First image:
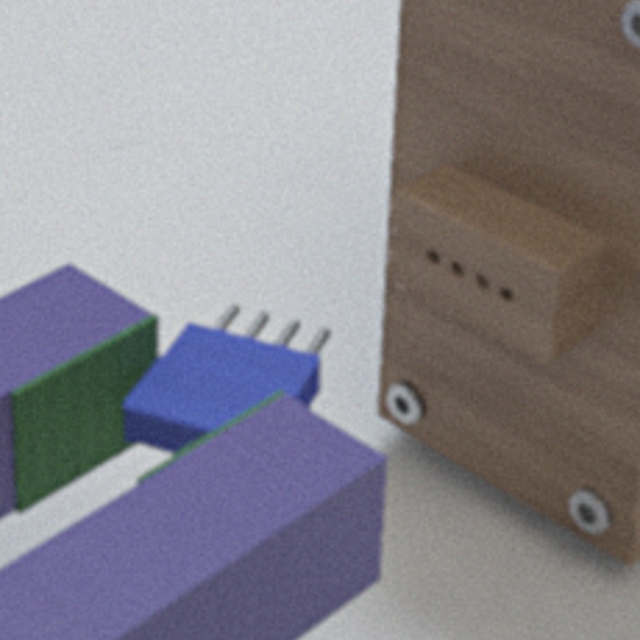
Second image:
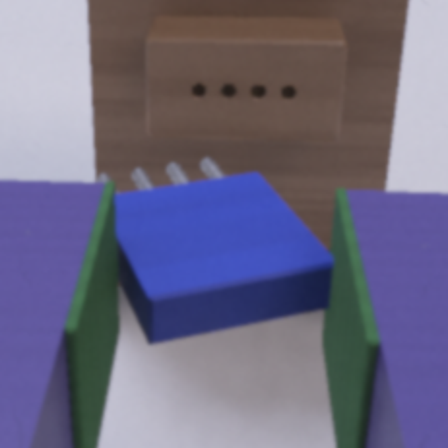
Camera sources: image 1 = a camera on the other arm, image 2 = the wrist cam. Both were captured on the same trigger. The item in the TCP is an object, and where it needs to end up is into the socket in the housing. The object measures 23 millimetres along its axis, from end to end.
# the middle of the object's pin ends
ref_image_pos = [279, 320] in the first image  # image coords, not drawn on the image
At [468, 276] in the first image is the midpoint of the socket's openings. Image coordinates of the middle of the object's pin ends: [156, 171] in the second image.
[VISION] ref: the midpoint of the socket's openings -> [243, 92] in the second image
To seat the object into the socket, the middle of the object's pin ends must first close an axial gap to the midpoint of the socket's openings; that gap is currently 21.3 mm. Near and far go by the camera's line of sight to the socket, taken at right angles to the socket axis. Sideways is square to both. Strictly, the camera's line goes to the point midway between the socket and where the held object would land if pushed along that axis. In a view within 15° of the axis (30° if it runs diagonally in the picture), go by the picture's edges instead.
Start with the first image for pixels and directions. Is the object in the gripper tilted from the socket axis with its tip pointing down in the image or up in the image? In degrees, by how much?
16° up
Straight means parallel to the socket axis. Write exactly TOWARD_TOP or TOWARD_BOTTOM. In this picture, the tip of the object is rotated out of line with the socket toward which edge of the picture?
TOWARD_TOP
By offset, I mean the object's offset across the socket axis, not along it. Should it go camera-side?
Yes.
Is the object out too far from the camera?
Yes
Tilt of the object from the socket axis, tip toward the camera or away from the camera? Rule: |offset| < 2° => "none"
away
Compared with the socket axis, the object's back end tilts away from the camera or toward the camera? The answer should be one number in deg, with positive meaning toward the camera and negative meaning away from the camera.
15
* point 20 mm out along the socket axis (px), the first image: [347, 350]
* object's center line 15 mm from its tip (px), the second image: [209, 252]
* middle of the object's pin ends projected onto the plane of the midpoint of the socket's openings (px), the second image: [170, 89]
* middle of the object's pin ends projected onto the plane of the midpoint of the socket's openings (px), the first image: [410, 245]
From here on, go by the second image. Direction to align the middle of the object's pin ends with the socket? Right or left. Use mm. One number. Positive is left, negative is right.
-8.6
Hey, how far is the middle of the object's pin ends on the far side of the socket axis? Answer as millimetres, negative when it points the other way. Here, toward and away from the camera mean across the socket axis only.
0.4
